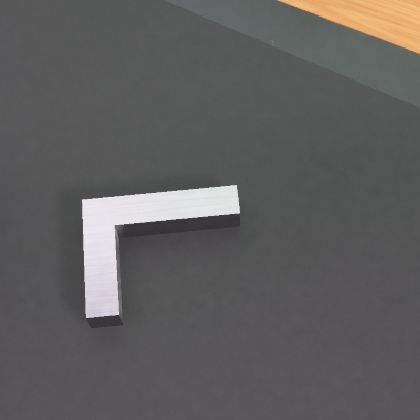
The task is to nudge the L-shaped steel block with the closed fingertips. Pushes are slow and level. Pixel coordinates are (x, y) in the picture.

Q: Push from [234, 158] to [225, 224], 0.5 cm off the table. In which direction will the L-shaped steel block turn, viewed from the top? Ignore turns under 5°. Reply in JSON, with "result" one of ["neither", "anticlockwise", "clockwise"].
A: {"result": "clockwise"}
